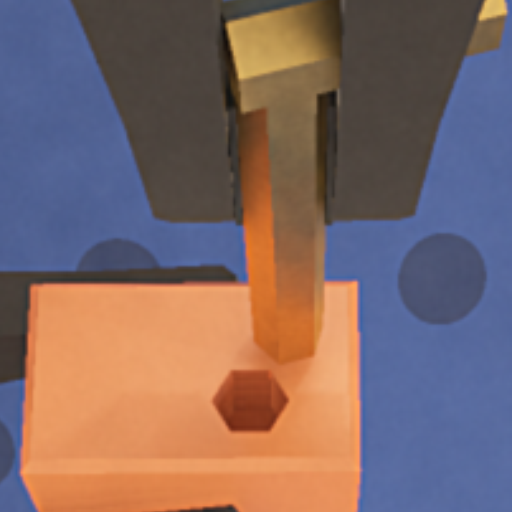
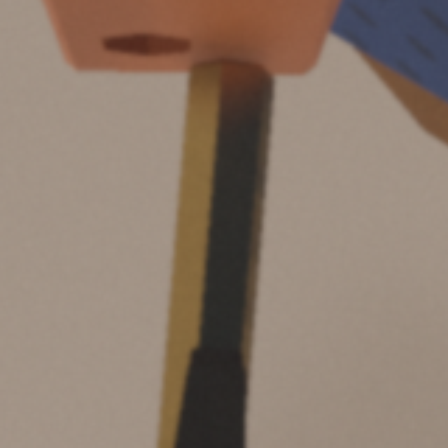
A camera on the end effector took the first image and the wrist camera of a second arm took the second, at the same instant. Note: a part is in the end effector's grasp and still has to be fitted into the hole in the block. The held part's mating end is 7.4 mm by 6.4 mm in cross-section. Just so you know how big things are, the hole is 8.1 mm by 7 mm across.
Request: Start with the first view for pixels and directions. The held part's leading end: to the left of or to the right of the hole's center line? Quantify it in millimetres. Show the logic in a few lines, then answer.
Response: Tip at [288, 335], hole at [250, 400]
Gap along the axis ≈ 0.8 mm
Pushed straight in, it lands at [288, 339]
Its miss has a component of 41.1 px right
Scale that way ≈ 9.71 px/mm
Offset = 41.1 / 9.71 = 4.2 mm
=> 4.2 mm right

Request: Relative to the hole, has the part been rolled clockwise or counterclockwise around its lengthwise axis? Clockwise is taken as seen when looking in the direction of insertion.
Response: counterclockwise

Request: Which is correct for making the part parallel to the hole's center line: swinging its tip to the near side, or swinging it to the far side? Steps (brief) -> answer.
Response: If it were straight, the part would be seen about 30° from end-on
It's seen about 27° from end-on
Its tail end leans 30 - 27 = 3° to the near side, so its tip points to the far side
=> near side

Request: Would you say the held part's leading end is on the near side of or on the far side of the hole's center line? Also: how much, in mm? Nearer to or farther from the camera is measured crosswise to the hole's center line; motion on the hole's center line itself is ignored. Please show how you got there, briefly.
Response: The first view: tip at [288, 335], hole at [250, 400]
The second view: tip at [233, 68], hole at [146, 45]
Let g be the gap along the axis, d the offset away from the first view's camera, and s the offset to the right in the first view
s ≈ 4.2 mm
In the first view it looks 6.3 mm out along the axis: 0.46 g + 0.89 d - 0.03 s = 6.3
In the second view it looks 1.7 mm out along the axis: 0.97 g - 0.02 d + 0.23 s = 1.7
Solving: g = 0.9 mm, d = 6.8 mm
=> 6.8 mm to the far side
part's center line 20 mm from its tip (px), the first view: [285, 231]
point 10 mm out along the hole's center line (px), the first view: [246, 351]
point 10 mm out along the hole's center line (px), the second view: [143, 170]
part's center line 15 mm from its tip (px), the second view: [217, 250]
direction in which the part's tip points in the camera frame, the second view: [0.08, -1.00, 0.00]
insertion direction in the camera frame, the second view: [0.03, -1.00, -0.01]
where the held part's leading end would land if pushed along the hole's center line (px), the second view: [233, 57]

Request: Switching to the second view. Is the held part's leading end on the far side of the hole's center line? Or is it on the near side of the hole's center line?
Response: far side

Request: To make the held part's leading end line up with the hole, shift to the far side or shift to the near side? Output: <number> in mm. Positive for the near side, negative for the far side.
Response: 3.9
